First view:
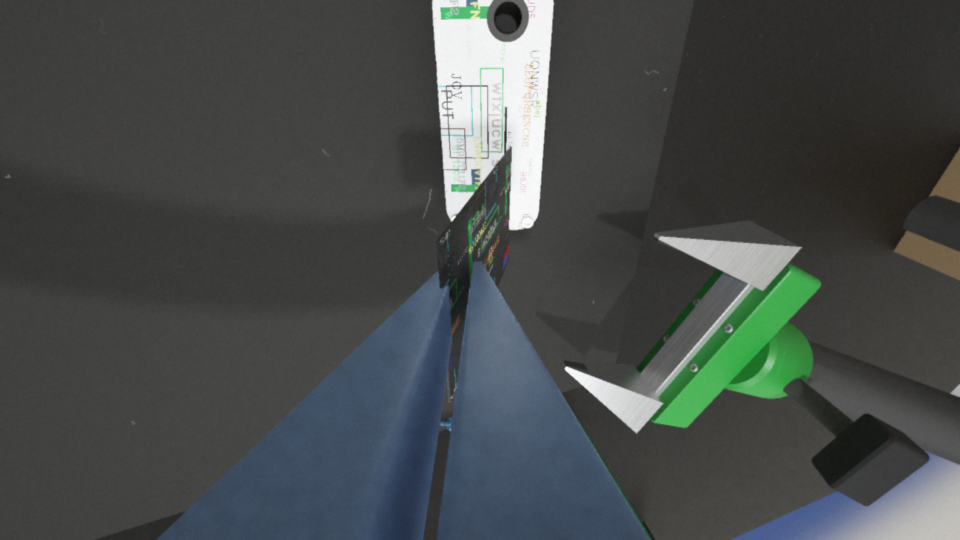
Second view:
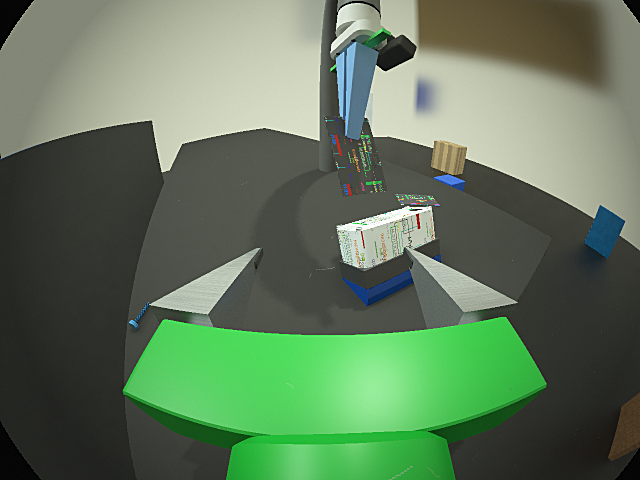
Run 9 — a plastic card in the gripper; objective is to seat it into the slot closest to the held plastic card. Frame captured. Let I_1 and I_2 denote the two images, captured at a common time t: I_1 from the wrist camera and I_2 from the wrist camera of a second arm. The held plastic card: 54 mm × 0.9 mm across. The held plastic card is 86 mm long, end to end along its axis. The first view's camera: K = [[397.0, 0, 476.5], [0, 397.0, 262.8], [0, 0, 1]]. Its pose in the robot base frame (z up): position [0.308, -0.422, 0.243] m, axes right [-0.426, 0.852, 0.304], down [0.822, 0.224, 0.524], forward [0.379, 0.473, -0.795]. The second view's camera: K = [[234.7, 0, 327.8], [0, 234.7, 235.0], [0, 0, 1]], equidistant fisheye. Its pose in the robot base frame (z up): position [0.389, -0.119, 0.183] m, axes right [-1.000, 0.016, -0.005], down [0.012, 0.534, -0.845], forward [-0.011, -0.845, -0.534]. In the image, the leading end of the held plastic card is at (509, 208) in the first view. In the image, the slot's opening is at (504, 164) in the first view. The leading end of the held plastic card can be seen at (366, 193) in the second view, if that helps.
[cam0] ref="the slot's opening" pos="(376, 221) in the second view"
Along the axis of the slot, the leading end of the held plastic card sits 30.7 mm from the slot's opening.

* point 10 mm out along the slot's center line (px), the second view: (375, 212)
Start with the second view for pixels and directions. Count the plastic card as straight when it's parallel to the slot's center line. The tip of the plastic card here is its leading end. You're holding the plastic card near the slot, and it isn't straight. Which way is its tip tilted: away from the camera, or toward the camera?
toward
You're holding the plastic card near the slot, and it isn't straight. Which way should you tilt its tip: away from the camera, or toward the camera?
away
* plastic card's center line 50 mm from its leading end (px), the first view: (479, 264)
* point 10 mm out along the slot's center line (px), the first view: (504, 171)
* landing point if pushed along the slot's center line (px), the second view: (372, 223)
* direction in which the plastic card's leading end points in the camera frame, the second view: [0.22, 0.98, 0.02]
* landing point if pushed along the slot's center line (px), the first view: (511, 181)
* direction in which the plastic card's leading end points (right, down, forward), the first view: [0.26, -0.49, 0.83]
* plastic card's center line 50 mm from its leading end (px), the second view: (355, 146)
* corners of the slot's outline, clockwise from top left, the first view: (504, 108), (507, 108), (505, 212), (502, 212)
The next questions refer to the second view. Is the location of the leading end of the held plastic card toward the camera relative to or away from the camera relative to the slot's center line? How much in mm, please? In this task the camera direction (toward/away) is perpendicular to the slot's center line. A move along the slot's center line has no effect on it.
toward, 7.9 mm
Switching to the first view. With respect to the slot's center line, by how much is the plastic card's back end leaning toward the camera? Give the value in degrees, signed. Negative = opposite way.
2.6
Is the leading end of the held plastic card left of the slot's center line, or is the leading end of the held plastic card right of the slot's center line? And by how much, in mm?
right, 3.8 mm
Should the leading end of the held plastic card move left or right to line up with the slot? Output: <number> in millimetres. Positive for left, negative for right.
3.8
